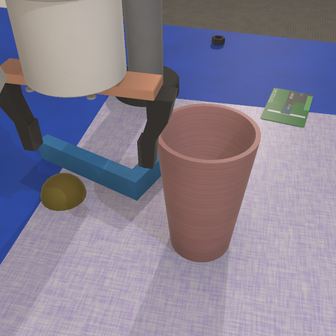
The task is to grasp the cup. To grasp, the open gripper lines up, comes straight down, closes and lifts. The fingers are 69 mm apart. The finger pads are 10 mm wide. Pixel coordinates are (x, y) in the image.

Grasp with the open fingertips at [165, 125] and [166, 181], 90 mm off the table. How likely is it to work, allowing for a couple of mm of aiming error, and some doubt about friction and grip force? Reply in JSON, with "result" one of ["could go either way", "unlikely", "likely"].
{"result": "unlikely"}
